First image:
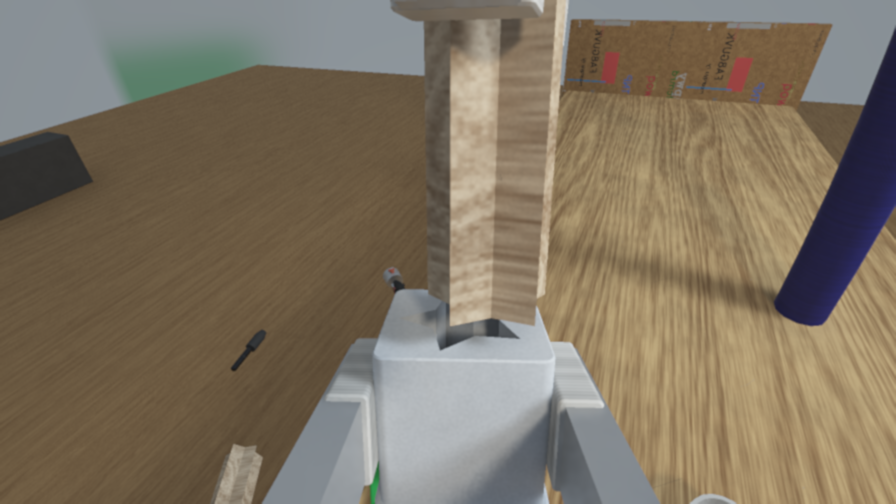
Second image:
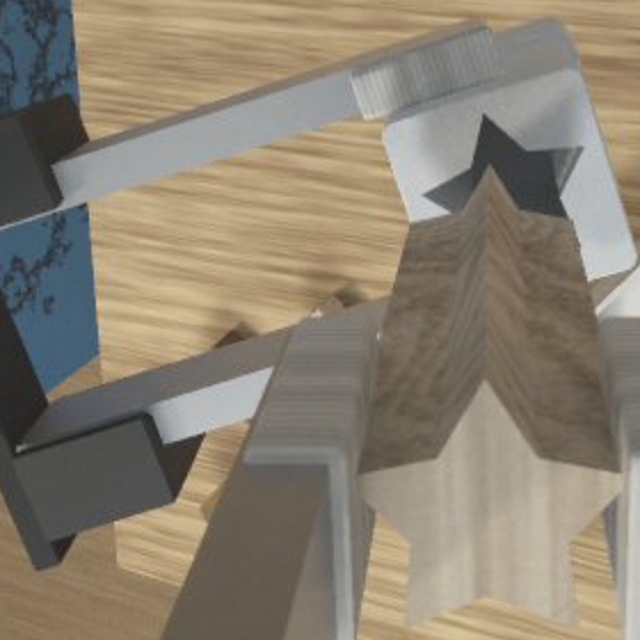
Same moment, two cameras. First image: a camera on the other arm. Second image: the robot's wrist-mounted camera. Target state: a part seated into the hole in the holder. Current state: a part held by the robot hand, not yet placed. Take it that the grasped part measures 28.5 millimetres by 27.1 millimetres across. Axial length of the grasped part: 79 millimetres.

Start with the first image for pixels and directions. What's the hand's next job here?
Twist the part 16° counterclockwise, as seen from its back end. Move the part 5.8 mm left and 5.1 mm to the far side. Then push it straight in.

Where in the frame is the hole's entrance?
(463, 319)

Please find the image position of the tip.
(487, 302)

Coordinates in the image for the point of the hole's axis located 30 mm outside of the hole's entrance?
(464, 201)

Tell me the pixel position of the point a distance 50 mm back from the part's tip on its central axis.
(494, 71)

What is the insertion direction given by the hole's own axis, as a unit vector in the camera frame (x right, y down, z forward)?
[0.00, 0.95, 0.31]

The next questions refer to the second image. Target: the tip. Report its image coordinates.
(491, 246)

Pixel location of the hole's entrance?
(510, 196)

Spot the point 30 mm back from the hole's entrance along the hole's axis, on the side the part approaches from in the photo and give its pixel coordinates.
(513, 253)

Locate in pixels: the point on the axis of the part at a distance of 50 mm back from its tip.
(490, 380)

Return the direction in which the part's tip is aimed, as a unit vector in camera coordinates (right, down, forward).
[0.04, -0.19, 0.98]

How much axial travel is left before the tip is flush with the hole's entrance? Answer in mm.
7.2 mm

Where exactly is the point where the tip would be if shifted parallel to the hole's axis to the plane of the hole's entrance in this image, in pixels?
(491, 233)

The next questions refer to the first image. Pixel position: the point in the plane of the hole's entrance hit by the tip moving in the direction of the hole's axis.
(486, 329)
